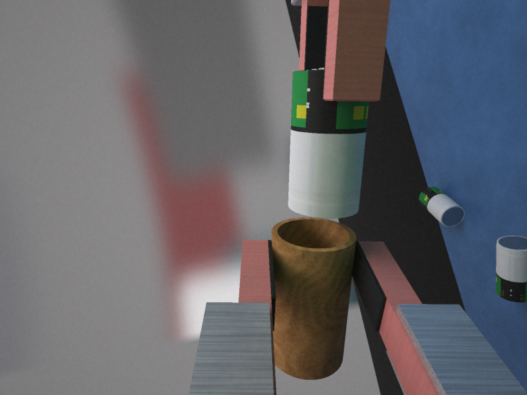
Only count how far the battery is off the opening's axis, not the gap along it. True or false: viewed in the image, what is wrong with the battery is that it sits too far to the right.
True
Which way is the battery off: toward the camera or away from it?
Away from the camera, 3.7 mm.
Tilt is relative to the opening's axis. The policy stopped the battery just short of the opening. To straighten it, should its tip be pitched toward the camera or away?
Its tip should be pitched away from the camera.
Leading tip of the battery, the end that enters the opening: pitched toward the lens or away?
Toward the lens
